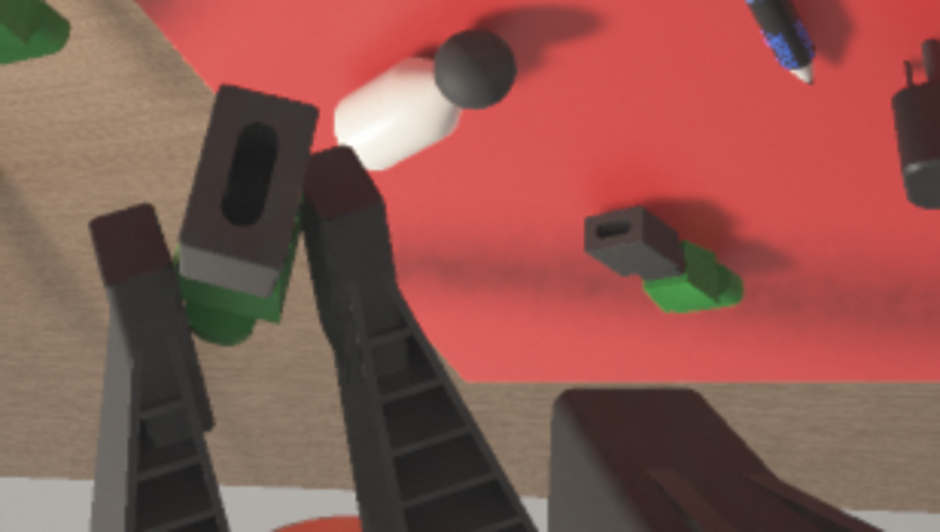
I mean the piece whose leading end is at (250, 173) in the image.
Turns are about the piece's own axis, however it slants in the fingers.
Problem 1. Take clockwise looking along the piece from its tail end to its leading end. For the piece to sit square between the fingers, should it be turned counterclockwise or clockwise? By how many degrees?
31.3 degrees clockwise

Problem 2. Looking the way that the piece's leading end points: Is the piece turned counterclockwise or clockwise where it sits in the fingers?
Counterclockwise

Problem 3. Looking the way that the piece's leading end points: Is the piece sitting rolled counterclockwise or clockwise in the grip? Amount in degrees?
31.3 degrees counterclockwise
